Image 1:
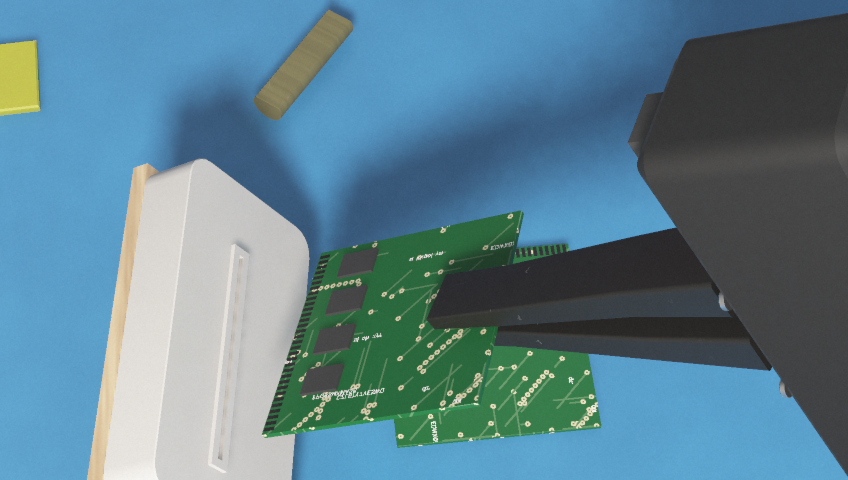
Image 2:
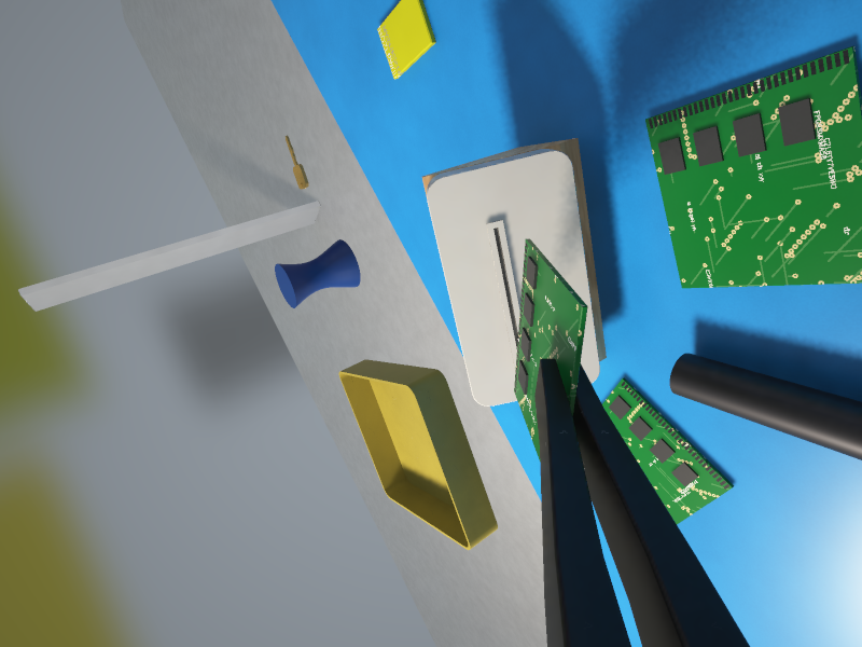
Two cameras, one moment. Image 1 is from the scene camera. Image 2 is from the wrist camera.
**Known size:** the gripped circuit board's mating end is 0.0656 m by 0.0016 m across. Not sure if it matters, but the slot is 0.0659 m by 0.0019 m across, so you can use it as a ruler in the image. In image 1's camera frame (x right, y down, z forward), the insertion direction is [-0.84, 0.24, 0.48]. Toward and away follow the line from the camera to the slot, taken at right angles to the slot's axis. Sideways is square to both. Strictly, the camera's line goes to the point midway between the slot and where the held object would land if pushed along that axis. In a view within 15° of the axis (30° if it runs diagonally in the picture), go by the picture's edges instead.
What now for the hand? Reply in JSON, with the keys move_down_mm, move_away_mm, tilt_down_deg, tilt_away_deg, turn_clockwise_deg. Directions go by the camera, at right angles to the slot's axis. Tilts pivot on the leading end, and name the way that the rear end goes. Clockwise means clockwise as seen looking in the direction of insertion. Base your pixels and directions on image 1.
{"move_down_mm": -1.1, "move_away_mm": -0.5, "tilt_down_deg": -4, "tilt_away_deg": 1, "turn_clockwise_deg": -13}

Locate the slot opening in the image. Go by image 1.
(231, 354)

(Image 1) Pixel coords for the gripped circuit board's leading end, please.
(293, 341)

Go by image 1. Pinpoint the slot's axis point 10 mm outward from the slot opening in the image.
(258, 347)

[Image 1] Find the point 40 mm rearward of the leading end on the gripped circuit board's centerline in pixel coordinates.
(412, 320)

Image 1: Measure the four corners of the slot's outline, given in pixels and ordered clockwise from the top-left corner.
(239, 257), (243, 260), (222, 457), (218, 455)

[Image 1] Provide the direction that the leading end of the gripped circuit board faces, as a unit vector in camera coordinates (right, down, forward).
[-0.85, 0.18, 0.50]

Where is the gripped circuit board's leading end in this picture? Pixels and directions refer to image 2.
(521, 319)

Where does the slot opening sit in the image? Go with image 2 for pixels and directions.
(509, 301)

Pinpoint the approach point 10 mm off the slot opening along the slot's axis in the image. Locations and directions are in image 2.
(513, 309)

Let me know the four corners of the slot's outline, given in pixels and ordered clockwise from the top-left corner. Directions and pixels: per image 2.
(493, 230), (498, 229), (524, 366), (520, 367)

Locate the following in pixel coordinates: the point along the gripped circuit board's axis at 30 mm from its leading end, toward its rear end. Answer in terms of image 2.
(538, 353)

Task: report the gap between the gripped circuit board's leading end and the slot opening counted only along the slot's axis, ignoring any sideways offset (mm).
21.8 mm

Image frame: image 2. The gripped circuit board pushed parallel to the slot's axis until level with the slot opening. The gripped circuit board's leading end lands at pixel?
(512, 302)

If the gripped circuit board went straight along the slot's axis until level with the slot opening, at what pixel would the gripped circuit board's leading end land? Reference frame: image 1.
(233, 357)
